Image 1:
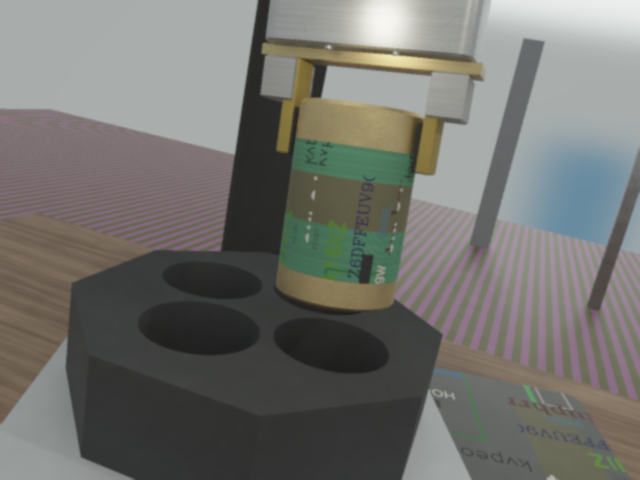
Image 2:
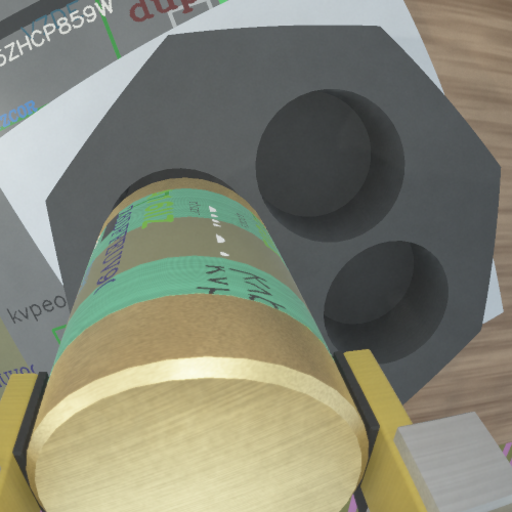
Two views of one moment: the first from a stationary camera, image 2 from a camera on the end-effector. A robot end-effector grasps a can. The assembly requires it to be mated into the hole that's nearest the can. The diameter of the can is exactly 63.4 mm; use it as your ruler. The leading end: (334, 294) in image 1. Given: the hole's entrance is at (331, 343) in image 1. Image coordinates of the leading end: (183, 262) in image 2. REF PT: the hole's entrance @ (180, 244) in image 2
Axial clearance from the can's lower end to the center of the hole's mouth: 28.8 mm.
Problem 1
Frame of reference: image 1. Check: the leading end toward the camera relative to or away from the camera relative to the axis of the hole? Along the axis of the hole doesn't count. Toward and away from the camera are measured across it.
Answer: Toward
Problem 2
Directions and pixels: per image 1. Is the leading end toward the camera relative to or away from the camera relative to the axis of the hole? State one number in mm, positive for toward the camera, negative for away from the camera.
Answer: 2
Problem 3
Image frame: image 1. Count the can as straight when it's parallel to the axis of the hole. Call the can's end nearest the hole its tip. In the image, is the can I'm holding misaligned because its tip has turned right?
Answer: Yes
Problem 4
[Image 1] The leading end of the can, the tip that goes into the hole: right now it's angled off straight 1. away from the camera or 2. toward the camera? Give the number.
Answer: 2
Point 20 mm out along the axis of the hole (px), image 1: (338, 310)
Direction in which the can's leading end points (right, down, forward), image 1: [-0.14, 0.98, 0.16]
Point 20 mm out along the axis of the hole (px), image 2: (176, 260)
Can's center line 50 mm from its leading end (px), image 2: (189, 343)
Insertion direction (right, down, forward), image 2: [0.02, -0.39, 0.92]
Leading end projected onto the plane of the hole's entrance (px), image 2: (187, 238)
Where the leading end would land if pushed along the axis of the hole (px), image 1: (324, 343)
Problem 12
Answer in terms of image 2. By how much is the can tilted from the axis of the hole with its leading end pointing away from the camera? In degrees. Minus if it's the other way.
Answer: -4
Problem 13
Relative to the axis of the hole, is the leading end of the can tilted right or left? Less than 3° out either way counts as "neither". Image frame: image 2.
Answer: Left
